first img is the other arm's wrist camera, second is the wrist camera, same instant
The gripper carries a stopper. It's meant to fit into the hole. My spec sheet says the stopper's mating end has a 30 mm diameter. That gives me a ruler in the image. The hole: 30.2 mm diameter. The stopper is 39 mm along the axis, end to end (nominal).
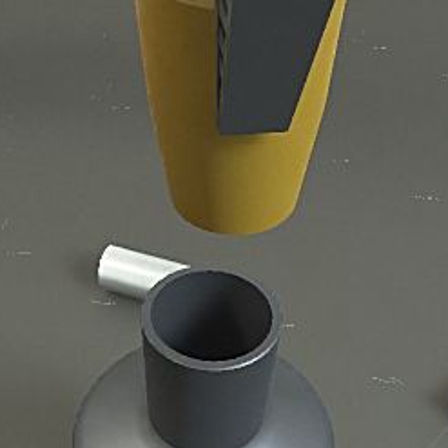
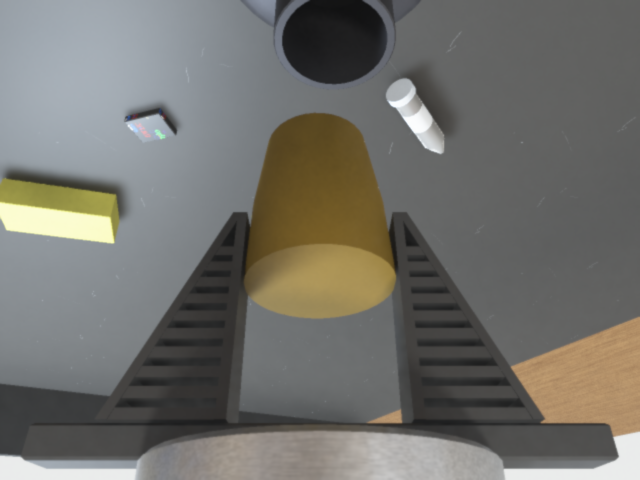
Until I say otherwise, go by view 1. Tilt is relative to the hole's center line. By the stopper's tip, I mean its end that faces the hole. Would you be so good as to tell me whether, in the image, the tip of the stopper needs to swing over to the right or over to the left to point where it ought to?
It needs to swing 2° over to the left.
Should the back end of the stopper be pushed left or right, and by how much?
Right, 2°
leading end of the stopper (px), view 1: [233, 193]
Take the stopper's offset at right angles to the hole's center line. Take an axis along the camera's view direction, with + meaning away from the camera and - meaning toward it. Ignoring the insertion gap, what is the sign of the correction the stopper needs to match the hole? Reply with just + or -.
+
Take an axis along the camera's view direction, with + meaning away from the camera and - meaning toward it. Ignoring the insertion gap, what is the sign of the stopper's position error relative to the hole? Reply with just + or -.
-
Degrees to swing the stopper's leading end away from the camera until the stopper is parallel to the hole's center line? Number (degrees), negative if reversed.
1
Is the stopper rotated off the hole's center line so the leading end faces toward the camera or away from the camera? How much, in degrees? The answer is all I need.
toward, 1°
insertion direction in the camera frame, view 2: [0.00, -0.85, 0.53]
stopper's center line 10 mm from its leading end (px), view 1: [235, 145]
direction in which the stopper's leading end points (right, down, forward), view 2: [-0.02, -0.83, 0.56]
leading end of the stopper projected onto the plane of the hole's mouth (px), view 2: [317, 49]
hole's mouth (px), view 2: [334, 43]
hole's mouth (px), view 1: [211, 313]
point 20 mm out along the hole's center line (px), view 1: [215, 250]
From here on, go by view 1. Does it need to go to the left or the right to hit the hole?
left
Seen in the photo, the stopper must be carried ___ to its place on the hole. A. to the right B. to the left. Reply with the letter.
B
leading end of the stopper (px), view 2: [316, 149]
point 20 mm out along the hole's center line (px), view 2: [335, 91]
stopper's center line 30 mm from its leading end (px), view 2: [319, 250]
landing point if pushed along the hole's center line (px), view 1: [223, 328]
